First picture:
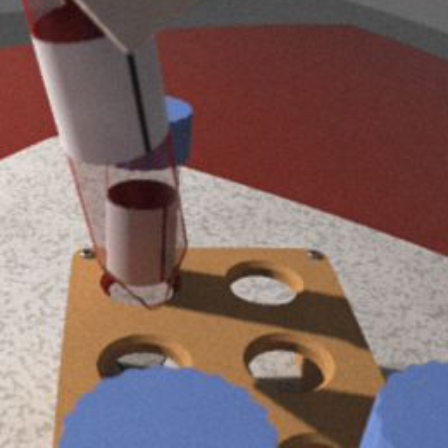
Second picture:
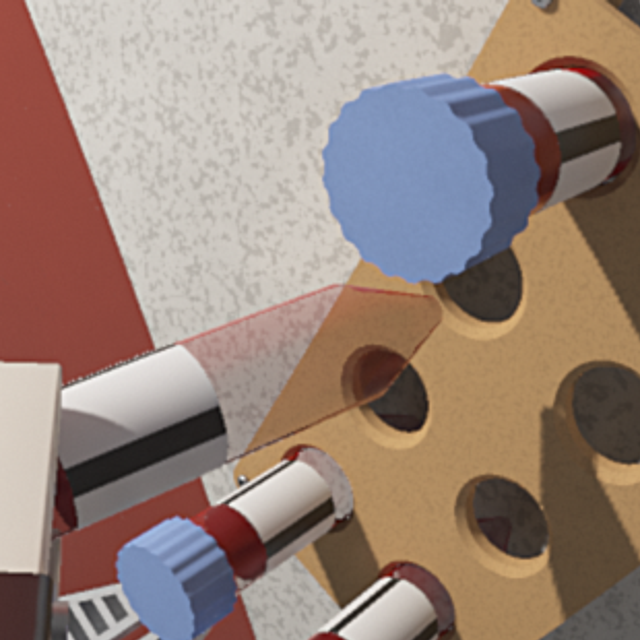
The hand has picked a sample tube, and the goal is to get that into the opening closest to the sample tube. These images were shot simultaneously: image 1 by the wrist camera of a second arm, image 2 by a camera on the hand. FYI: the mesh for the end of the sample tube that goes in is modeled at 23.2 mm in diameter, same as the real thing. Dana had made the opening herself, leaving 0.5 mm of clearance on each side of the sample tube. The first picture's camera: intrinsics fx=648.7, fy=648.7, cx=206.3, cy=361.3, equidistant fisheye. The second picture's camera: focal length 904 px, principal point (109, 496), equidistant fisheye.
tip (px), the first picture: (154, 302)
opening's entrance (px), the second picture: (471, 278)
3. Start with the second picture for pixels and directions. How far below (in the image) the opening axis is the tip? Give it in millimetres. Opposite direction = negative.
1.9
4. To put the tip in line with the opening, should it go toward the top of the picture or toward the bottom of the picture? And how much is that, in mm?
up, 1.9 mm
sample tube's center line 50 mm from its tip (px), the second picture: (222, 394)
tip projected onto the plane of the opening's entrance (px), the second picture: (483, 282)
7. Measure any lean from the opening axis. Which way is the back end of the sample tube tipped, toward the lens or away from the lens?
Away from the lens
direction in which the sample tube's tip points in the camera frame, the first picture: [0.09, 0.59, 0.80]
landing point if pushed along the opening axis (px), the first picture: (153, 360)
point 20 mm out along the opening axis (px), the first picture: (145, 308)
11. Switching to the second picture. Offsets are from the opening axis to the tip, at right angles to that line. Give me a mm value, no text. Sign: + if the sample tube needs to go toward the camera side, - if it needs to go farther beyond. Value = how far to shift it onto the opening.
-2.4
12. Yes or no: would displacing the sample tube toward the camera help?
No
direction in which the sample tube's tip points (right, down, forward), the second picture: [0.89, -0.38, 0.23]
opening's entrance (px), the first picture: (144, 363)
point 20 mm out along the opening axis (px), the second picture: (423, 304)
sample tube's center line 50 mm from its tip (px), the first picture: (120, 154)
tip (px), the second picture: (433, 309)
